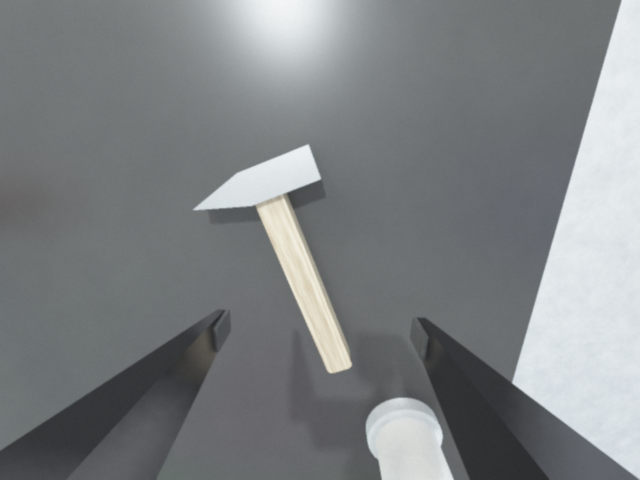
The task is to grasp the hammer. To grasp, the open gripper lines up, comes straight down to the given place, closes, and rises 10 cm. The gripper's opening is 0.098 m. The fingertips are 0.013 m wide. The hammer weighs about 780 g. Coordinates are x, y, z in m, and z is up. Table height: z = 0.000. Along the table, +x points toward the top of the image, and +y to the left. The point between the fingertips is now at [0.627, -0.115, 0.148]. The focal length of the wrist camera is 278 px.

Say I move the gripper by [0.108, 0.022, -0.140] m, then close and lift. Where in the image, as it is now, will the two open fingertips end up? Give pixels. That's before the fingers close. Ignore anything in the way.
[246, 135] and [352, 138]

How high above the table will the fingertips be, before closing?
0.009 m

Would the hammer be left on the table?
Yes.

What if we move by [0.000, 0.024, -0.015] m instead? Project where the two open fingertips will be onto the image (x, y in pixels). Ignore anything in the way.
[199, 305] and [362, 312]

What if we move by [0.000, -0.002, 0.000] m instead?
[234, 319] and [414, 327]

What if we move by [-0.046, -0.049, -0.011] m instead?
[320, 377] and [478, 383]

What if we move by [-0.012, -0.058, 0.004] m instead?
[337, 345] and [519, 352]

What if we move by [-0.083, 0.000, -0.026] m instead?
[252, 403] and [389, 409]

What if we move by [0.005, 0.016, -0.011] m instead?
[208, 301] and [377, 307]

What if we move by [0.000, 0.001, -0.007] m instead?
[233, 314] and [406, 320]

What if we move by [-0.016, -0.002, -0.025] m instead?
[248, 321] and [400, 327]
